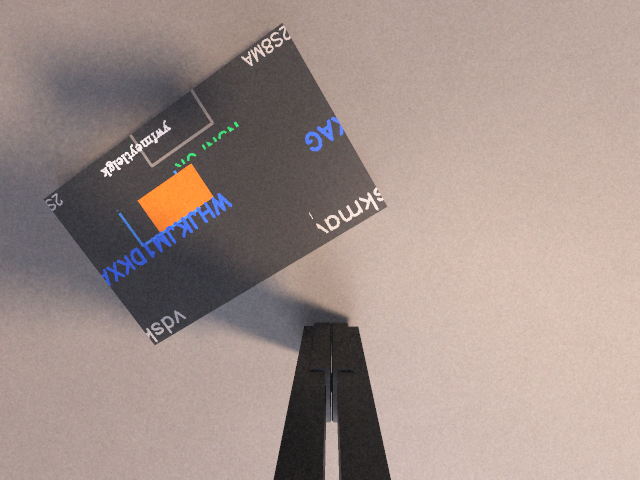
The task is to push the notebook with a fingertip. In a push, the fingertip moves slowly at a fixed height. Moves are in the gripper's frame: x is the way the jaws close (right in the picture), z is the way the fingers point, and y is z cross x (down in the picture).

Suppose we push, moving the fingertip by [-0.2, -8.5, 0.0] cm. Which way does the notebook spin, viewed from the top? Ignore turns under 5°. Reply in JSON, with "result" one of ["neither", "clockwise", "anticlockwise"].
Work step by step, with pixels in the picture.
The push goes from [331, 343] to [326, 196].
In the picture, it goes mostly up.
The center of mass is at [216, 202].
The push's line passes right of the center of mass.
Pushing up, right of the center of mass, turns it counterclockwise.
Answer: {"result": "anticlockwise"}
